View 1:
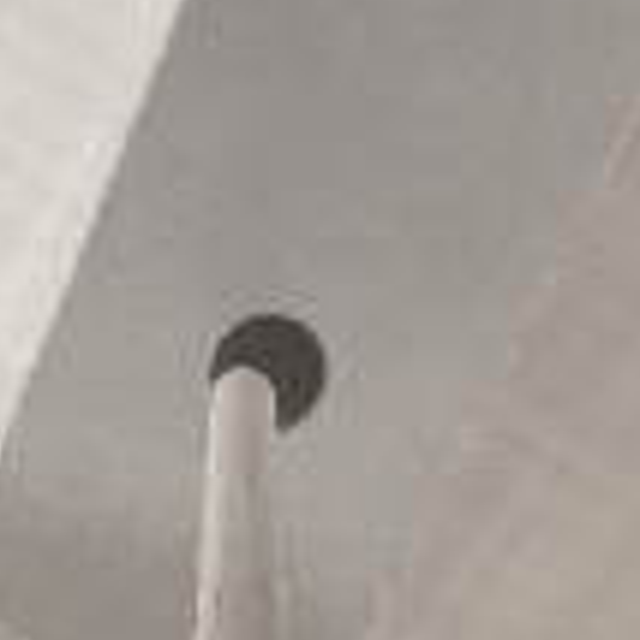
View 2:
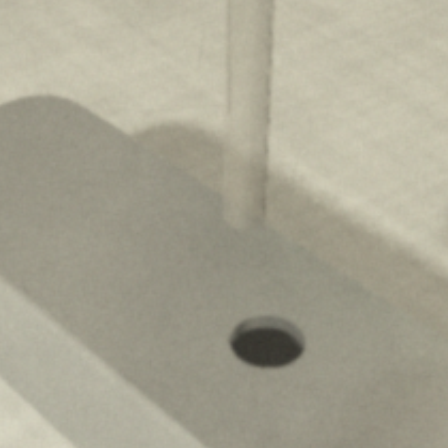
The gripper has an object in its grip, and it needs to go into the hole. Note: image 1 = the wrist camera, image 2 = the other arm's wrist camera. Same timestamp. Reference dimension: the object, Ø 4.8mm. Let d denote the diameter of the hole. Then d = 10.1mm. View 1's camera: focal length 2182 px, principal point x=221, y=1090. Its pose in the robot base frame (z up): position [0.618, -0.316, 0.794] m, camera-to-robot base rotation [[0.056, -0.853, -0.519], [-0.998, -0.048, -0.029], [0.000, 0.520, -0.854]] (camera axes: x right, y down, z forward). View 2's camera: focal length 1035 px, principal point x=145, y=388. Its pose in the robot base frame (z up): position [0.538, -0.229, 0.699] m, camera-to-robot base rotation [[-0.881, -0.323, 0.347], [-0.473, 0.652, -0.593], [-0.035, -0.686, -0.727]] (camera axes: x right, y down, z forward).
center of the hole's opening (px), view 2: x=267, y=341
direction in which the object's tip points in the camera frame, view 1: [0.01, -0.51, 0.86]

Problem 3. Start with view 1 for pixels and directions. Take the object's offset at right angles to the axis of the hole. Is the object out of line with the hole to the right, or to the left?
left

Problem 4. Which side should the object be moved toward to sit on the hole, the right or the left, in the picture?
right
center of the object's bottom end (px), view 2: x=245, y=216

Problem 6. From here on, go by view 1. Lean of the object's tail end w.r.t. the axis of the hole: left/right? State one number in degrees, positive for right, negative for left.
-1
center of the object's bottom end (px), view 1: x=243, y=400
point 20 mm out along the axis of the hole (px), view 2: x=276, y=220
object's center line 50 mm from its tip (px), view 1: x=240, y=600
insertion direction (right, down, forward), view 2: [0.03, 0.69, 0.73]
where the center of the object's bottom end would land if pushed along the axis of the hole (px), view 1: x=241, y=338
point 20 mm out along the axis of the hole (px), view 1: x=274, y=434
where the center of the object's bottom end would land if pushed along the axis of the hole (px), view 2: x=239, y=347
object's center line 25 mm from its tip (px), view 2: x=249, y=16

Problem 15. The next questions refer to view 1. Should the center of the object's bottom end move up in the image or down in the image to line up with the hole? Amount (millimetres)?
down, 3.0 mm
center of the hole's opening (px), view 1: x=269, y=374

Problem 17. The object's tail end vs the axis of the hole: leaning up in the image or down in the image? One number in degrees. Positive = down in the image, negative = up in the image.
-1
